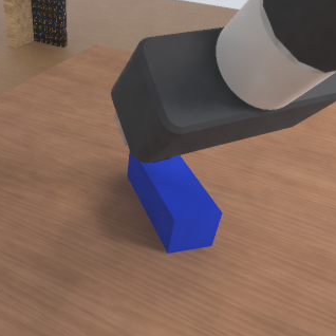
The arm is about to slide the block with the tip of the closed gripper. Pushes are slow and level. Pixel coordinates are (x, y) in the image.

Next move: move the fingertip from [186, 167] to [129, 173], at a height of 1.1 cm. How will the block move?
It slides, and turns counterclockwise by about 45° (seen from above).
